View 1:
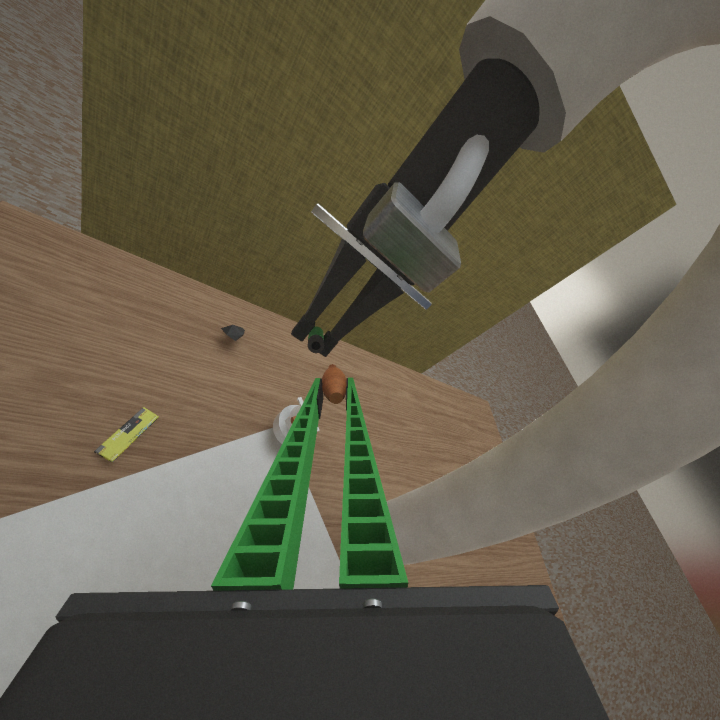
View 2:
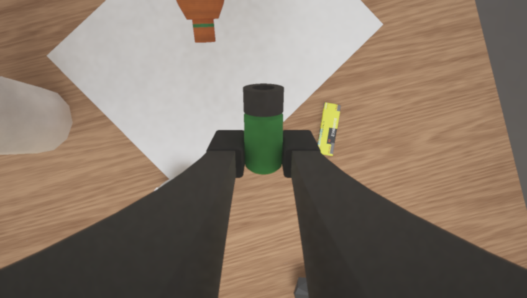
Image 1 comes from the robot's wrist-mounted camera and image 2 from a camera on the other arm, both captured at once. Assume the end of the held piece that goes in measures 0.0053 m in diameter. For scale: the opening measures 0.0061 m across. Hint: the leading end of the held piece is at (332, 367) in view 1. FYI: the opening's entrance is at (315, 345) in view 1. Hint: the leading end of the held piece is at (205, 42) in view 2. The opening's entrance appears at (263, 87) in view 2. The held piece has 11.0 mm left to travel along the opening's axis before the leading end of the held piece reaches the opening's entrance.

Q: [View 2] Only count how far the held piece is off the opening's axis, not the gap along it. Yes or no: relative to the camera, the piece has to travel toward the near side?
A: Yes
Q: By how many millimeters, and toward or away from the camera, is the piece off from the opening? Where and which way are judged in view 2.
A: 3.9 mm away from the camera.
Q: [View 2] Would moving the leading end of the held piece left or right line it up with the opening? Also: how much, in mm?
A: right, 14.5 mm
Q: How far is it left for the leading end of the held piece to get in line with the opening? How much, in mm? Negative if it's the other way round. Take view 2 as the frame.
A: -14.5
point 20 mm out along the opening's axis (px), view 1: (315, 358)
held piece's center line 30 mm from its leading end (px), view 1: (335, 393)
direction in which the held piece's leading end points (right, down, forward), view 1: [-0.14, -0.47, 0.87]
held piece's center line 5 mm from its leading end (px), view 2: (203, 20)
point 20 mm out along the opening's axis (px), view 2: (263, 2)
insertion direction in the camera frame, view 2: [0.00, 0.91, 0.42]
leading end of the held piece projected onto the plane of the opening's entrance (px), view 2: (208, 85)
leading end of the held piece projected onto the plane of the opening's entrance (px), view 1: (331, 360)
